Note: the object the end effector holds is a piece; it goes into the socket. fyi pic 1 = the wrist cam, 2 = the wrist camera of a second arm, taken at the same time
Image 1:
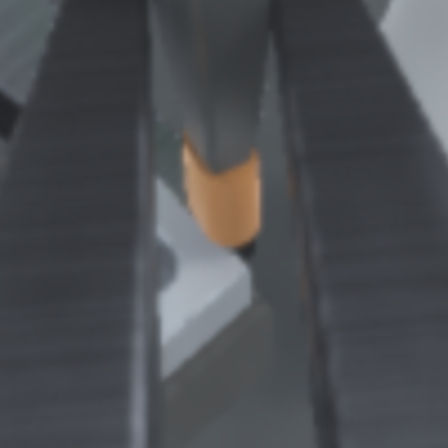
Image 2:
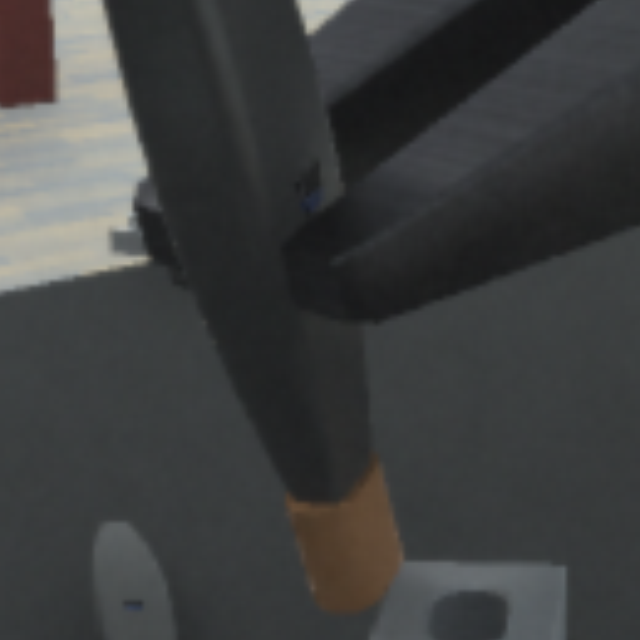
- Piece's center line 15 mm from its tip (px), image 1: (217, 108)
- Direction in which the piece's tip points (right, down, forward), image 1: [0.02, 0.82, 0.57]
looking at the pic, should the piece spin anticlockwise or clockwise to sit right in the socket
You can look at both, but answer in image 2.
anticlockwise
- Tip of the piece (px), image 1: (224, 213)
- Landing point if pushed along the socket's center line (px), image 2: (360, 590)
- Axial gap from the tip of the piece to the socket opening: 1 mm
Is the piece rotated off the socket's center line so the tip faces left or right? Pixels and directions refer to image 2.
Right
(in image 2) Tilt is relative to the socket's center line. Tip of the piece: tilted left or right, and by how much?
Right by 9°
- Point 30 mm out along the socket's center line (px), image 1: (106, 88)
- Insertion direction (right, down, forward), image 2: [0.01, 0.88, 0.47]
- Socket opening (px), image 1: (135, 253)
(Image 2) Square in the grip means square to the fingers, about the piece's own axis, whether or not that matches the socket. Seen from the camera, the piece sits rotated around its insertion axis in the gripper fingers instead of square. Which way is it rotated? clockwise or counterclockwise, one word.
counterclockwise
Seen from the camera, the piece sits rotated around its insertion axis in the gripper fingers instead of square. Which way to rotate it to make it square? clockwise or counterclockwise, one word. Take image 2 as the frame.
clockwise
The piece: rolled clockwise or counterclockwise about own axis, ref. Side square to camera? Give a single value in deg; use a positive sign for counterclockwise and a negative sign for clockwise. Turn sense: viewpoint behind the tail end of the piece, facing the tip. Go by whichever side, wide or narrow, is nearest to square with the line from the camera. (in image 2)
-33
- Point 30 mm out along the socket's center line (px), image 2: (457, 239)
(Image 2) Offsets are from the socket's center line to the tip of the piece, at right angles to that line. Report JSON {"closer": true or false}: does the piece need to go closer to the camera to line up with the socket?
{"closer": true}
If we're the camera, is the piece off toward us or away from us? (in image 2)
away from us
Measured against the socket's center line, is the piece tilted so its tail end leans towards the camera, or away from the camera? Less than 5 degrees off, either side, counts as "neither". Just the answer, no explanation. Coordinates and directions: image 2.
Towards
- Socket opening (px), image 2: (468, 613)
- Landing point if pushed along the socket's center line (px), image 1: (224, 218)
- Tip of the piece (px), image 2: (359, 579)
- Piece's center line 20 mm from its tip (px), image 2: (300, 363)
